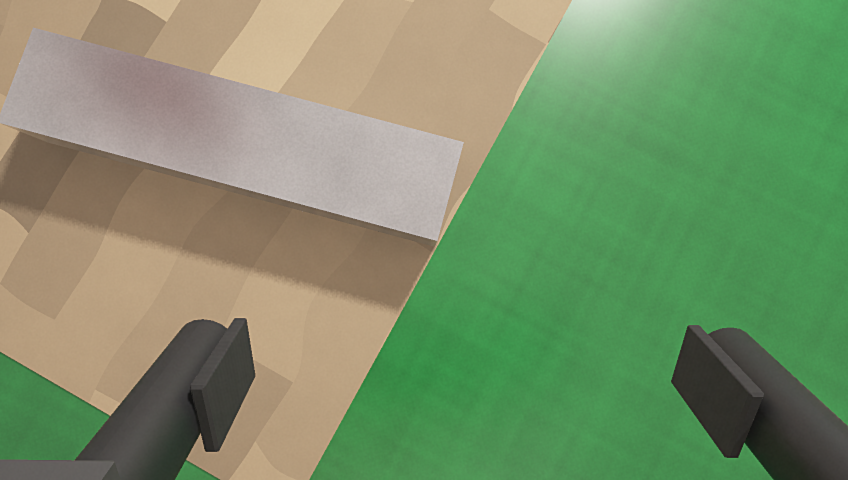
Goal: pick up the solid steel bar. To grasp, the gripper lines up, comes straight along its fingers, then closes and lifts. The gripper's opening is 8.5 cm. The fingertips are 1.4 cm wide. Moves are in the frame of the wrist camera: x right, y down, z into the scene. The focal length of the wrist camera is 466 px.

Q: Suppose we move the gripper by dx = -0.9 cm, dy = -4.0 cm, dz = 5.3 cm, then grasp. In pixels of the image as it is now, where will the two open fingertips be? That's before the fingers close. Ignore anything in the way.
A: (285, 179) and (557, 185)

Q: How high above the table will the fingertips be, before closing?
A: 1.8 cm

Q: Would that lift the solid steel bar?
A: No
